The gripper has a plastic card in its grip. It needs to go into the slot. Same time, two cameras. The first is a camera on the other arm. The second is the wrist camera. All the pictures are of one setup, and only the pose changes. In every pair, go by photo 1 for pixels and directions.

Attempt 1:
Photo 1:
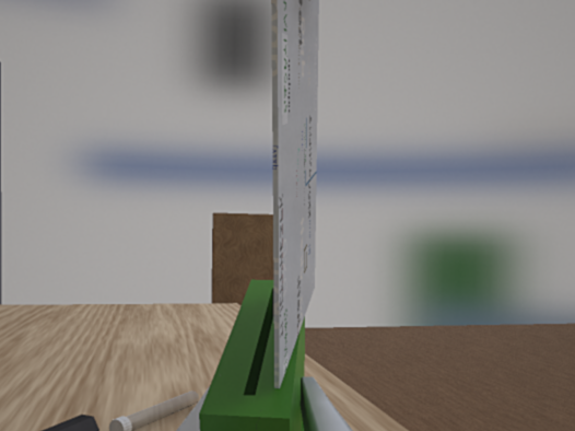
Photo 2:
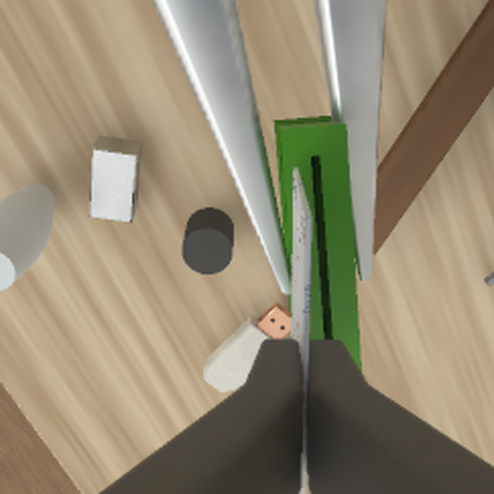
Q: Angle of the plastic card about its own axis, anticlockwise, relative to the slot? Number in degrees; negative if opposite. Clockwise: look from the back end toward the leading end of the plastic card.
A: -5.5
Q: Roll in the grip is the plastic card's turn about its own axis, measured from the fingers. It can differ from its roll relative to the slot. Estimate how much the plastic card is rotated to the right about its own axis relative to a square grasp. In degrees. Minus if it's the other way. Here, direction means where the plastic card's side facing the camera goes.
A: 0.0
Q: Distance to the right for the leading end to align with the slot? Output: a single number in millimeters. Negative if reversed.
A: -7.5
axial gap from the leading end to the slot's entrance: 0.1 mm

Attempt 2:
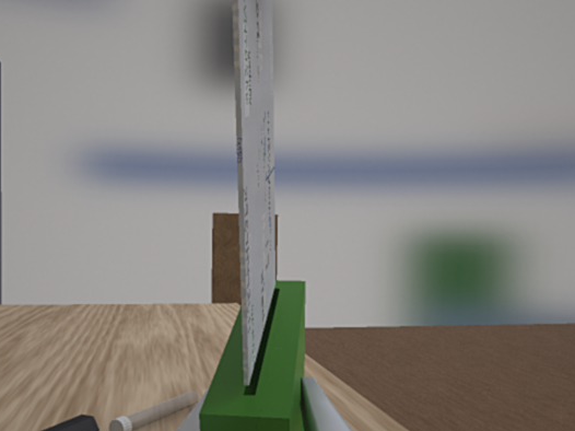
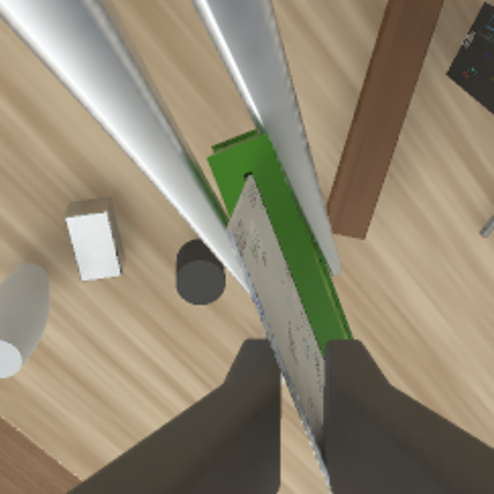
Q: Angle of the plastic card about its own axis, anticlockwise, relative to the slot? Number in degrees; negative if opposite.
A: 0.0
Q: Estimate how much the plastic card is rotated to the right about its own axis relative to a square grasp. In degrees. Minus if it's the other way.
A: 21.6
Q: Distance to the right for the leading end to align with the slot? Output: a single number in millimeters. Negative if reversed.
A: 0.5
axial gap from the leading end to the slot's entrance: 1.5 mm

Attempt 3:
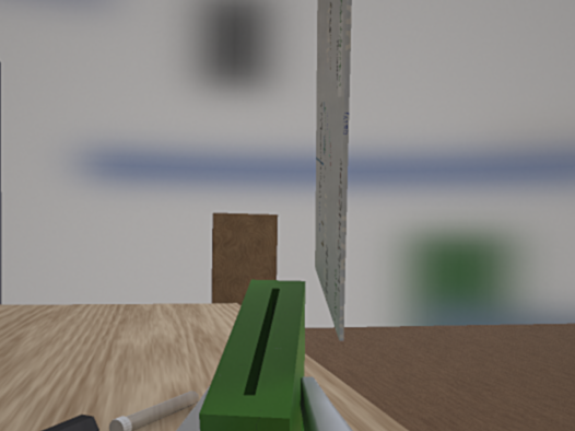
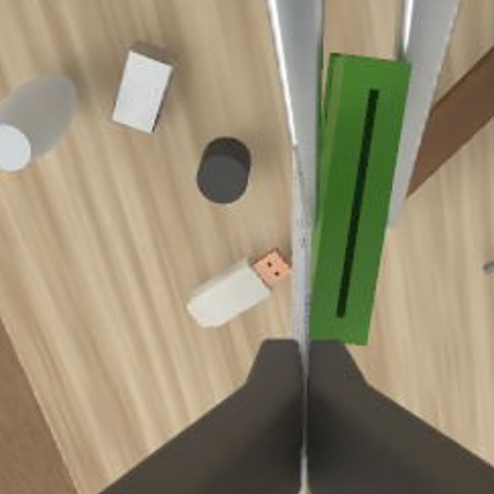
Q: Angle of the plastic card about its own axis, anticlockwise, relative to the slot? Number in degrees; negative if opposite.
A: 6.3
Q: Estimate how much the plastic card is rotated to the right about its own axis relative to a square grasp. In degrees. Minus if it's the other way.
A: 0.0
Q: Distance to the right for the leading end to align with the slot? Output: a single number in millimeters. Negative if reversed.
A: -14.3
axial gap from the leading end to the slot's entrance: 3.3 mm

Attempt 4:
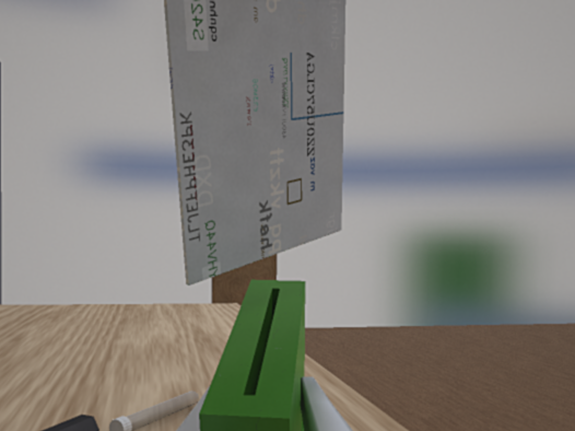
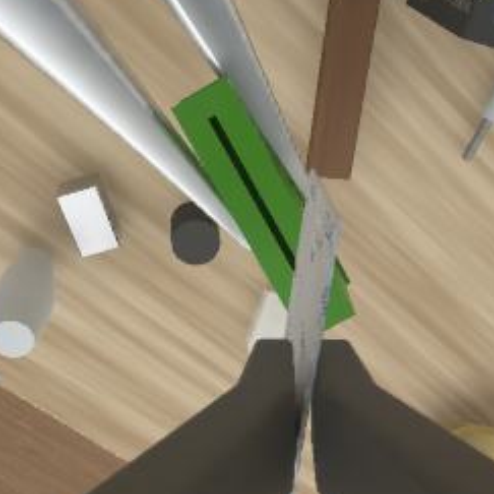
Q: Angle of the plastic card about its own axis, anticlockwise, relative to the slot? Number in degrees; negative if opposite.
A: -37.6
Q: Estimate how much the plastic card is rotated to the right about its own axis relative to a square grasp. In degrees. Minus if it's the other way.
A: -8.0
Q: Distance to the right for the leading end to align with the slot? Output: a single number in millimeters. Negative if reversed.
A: -2.2
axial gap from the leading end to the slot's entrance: 13.5 mm

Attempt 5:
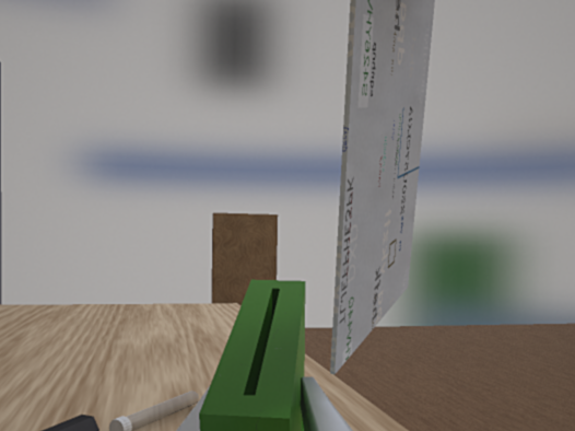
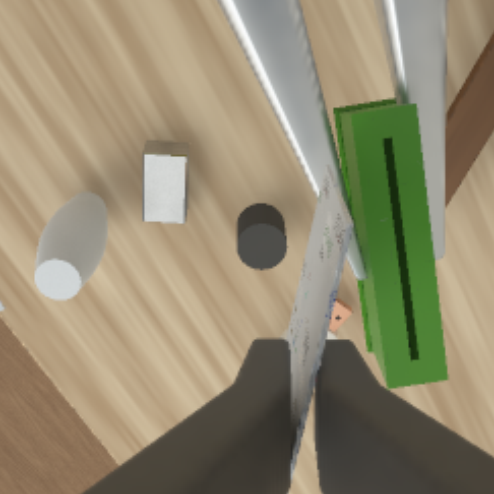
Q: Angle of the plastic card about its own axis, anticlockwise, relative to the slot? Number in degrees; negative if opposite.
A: -21.4
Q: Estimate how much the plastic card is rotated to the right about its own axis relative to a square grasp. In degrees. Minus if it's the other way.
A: -11.4
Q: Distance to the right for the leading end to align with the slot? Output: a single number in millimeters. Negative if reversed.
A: -24.6
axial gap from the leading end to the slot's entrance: 2.2 mm
